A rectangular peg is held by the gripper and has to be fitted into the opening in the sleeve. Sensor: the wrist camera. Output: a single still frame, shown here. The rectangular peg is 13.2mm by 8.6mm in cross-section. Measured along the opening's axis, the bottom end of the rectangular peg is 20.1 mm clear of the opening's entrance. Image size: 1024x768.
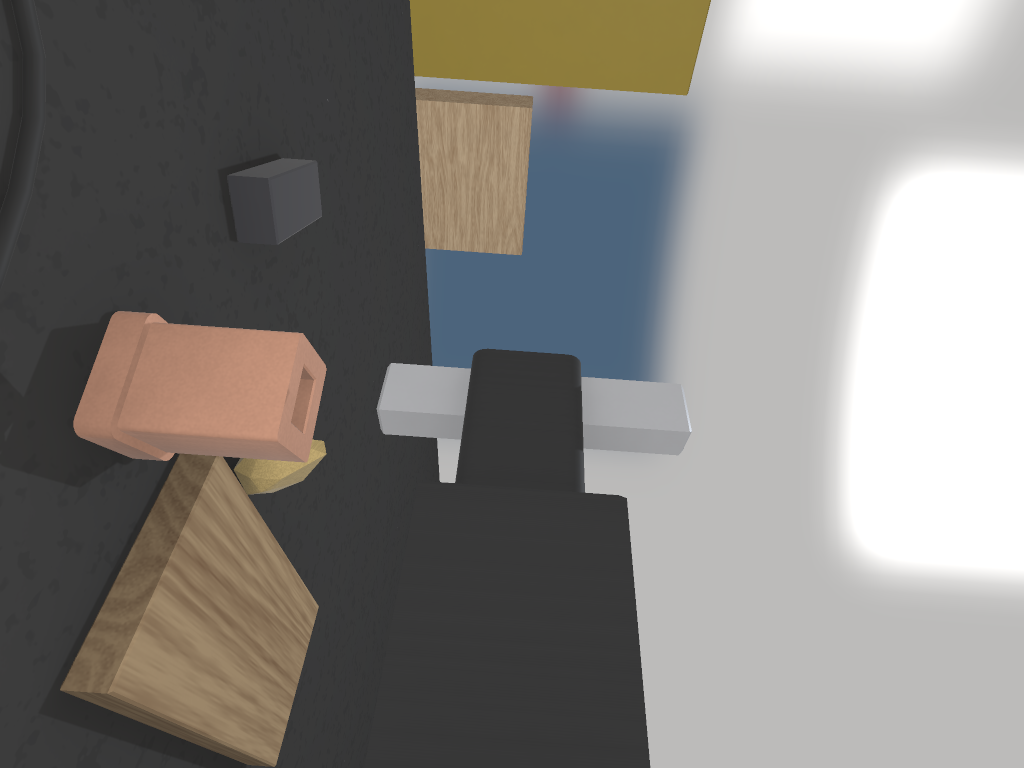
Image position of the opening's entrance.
(304, 399)
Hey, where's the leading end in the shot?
(384, 397)
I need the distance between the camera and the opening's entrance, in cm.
14.0 cm
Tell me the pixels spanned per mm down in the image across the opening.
4.3
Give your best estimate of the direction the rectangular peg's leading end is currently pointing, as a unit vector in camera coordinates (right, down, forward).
[-1.00, -0.07, -0.01]
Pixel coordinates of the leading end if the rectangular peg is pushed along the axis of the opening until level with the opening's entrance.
(292, 391)
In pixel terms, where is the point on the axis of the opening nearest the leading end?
(390, 406)
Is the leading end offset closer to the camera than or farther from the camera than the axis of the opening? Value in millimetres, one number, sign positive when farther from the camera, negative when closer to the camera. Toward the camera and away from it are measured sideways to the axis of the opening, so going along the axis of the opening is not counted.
-7.5
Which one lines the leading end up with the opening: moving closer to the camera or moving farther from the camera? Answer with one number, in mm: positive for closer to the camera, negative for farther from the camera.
-7.5
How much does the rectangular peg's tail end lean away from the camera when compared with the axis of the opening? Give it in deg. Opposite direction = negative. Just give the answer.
1
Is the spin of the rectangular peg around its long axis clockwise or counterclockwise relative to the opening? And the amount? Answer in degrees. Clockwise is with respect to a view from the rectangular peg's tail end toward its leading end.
clockwise, 20 degrees
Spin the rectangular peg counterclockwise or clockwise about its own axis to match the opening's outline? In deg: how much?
counterclockwise, 20 degrees
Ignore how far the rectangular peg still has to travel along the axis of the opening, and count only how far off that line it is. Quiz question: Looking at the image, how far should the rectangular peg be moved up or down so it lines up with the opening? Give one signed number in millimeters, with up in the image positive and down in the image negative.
-1.7 mm
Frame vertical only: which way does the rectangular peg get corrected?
Toward the bottom
